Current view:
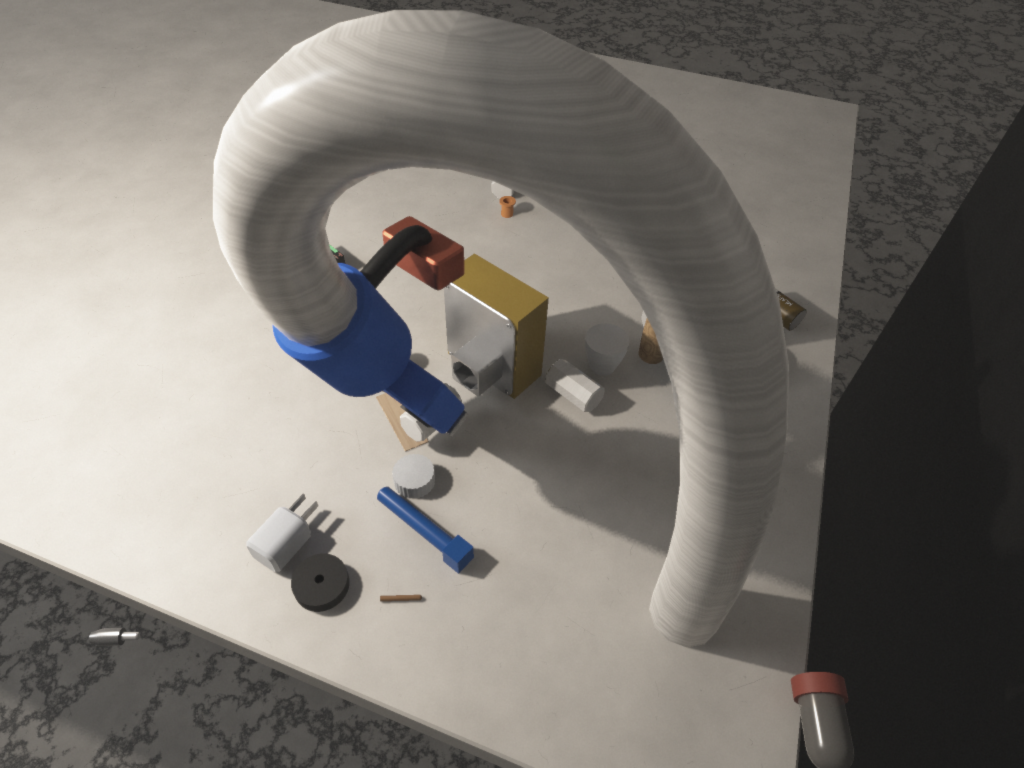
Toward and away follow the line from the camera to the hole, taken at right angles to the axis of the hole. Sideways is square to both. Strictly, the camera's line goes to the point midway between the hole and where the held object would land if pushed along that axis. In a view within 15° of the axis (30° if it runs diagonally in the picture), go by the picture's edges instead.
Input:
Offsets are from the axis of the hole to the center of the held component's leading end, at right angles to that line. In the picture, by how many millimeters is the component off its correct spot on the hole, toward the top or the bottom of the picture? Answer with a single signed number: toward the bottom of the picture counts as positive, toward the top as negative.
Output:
+5.5 mm
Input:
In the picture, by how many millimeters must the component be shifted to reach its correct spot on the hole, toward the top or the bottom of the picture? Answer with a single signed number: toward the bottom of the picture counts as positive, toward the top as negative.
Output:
-5.5 mm
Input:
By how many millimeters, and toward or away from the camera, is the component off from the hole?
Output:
8.4 mm away from the camera.
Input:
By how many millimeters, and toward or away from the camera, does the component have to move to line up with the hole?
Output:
8.4 mm toward the camera.
